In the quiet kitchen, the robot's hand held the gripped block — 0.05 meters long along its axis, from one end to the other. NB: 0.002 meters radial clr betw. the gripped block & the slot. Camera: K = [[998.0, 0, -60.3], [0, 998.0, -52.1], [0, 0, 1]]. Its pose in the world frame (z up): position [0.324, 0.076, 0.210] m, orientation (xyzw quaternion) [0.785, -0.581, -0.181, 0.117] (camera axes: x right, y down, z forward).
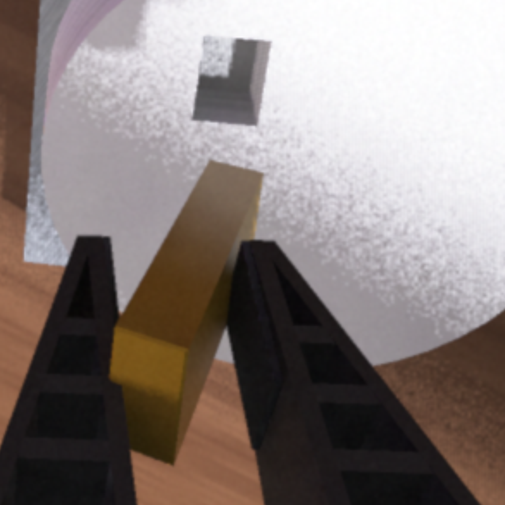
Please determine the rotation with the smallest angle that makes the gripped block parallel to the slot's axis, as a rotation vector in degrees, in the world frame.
[20, -6, 0]
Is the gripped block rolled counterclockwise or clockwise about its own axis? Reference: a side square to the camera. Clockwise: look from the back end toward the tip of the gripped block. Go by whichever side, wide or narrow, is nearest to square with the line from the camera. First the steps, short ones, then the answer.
Across its tip, its midline runs from (204, 201) to (257, 215)
Square to the camera, that would run from (206, 196) to (256, 221)
So it's rolled about 15° counterclockwise
Final answer: Counterclockwise
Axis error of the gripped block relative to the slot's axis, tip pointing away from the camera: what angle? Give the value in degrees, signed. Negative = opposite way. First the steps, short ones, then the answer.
Tip at (231, 208)
30 mm back along its center line: (185, 307)
If it were straight, that would be at (259, 363)
The difference has a component of 51.6 px towards the camera
At about 6.39 px/mm, that's 51.6 / 6.39 = 8.1 mm
Its back end leans asin(8.1 / 30) = 16° that way, so its tip points away from the camera
Final answer: 16
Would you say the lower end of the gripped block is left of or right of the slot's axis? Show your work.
Tip at (231, 208), slot at (231, 81)
Gap along the axis ≈ 37.5 mm
Pushed straight in, it lands at (207, 79)
Its miss has a component of 23.2 px left
Scale that way ≈ 5.63 px/mm
Offset = 23.2 / 5.63 = 4.1 mm
Final answer: Left
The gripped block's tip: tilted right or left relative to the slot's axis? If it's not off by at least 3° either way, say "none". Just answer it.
Right
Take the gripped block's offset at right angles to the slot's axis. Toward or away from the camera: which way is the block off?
Toward the camera
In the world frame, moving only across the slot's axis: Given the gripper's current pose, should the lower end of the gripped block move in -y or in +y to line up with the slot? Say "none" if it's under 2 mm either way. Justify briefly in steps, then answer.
Move right ≈ 4.1 mm, along [0.52, -0.85, 0.00]
Move away from the camera ≈ 1.2 mm, along [-0.85, -0.52, 0.00]
y: 4.1 × -0.85 + 1.2 × -0.52 = -4.1 mm
Final answer: -y
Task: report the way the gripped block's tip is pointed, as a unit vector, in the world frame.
[-0.10, -0.35, -0.93]
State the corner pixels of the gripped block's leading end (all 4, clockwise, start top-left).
(210, 158), (264, 171), (251, 258), (199, 244)
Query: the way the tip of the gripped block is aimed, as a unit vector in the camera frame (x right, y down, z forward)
[0.44, -0.17, 0.88]
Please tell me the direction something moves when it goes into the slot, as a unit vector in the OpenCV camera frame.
[0.15, -0.39, 0.91]
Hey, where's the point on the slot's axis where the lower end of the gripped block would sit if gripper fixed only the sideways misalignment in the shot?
(260, 211)
